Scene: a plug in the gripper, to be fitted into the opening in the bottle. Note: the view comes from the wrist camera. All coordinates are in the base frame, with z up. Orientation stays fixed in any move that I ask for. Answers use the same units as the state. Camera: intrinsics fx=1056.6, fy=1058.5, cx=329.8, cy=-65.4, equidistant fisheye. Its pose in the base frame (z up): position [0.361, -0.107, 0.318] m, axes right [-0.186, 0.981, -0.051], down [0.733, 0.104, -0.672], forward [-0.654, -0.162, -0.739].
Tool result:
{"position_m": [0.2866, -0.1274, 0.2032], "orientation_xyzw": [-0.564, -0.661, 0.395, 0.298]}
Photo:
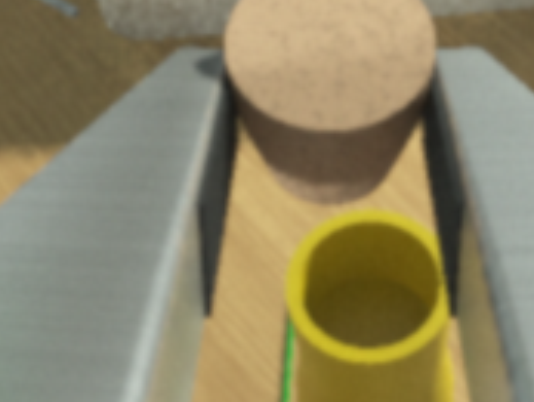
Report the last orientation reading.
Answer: [-0.564, -0.661, 0.395, 0.298]
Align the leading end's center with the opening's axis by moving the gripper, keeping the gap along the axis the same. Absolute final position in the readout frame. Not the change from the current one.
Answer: [0.2878, -0.1225, 0.2032]
